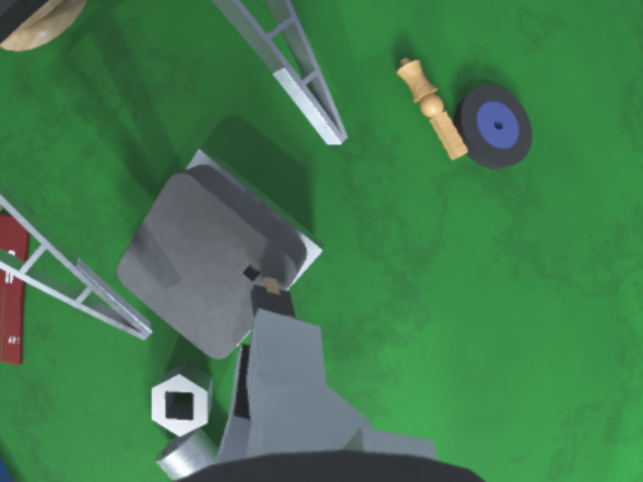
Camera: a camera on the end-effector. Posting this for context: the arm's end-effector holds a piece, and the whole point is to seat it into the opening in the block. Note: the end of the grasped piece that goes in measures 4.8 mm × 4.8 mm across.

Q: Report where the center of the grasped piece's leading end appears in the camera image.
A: (268, 282)
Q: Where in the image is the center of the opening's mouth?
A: (251, 273)
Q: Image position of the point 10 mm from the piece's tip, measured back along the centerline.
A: (271, 299)
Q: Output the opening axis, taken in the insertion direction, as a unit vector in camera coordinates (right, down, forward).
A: [0.20, -0.37, 0.91]
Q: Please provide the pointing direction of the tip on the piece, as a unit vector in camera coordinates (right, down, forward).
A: [-0.18, -0.62, 0.77]
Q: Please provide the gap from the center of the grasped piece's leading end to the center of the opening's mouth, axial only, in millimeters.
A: 2.0
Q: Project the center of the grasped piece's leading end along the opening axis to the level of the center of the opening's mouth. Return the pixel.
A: (269, 280)
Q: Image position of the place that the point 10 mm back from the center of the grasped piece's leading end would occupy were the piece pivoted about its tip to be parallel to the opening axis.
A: (261, 293)
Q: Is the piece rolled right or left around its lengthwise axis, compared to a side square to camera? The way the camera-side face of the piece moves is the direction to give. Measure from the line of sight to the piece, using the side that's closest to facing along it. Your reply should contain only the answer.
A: Right
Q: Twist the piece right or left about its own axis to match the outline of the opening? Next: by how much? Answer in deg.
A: Unclear from this view: probably between 3° right and 34° right. I'd look again from closer, or from another side.
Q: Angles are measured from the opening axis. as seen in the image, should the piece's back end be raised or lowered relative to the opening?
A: it should be raised.
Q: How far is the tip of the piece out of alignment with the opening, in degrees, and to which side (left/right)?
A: 21 degrees, left
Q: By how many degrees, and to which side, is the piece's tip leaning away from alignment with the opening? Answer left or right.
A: 21 degrees, left
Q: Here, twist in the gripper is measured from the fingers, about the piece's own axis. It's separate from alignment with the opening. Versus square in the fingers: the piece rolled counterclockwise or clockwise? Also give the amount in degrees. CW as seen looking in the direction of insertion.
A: Unclear from this view: probably between 4° clockwise and 26° counterclockwise. I'd look again from closer, or from another side.
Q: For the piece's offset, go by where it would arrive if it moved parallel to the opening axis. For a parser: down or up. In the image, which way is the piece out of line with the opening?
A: down
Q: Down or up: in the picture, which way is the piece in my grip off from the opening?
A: down
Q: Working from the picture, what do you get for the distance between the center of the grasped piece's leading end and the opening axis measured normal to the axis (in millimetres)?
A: 7.9
